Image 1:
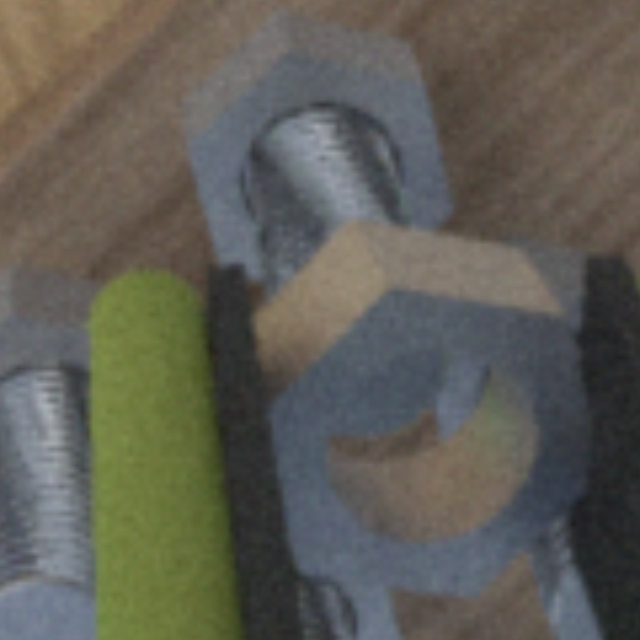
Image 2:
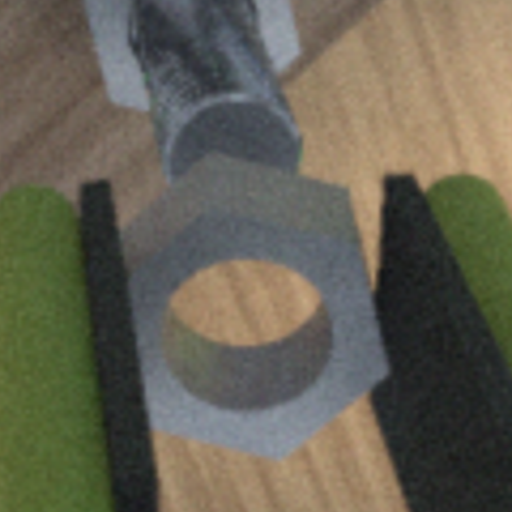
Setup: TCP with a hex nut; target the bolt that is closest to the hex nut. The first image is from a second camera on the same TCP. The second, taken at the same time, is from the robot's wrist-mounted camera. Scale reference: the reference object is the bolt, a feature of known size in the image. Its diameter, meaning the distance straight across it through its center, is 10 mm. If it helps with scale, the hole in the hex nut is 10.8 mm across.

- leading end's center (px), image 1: (392, 370)
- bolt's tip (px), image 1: (366, 365)
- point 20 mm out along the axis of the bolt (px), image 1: (412, 550)
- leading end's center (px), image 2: (244, 274)
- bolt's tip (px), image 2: (233, 160)
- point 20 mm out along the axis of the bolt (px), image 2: (274, 295)
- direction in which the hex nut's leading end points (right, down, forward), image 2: [0.04, -0.43, 0.90]
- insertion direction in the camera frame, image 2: [-0.07, -0.43, 0.90]
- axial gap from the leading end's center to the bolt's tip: 9 mm
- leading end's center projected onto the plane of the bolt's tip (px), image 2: (228, 216)
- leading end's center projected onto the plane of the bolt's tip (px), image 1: (373, 296)
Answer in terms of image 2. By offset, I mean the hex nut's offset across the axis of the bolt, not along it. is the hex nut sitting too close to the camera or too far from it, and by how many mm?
too far from the camera, 4 mm
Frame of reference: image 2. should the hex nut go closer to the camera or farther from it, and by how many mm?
closer to the camera, 4 mm
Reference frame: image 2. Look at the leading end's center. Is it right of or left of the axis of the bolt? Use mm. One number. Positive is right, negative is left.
-1
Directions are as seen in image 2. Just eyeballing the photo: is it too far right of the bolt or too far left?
It's too far left.
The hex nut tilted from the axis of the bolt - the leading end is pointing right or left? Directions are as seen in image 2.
right
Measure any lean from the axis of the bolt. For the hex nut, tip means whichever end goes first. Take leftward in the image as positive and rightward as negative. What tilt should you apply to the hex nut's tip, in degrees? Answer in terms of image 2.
6°
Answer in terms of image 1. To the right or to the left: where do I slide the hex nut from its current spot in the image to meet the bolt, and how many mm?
To the left, 1 mm
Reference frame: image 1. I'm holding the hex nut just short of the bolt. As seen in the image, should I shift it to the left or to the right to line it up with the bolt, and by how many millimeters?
To the left, 1 mm
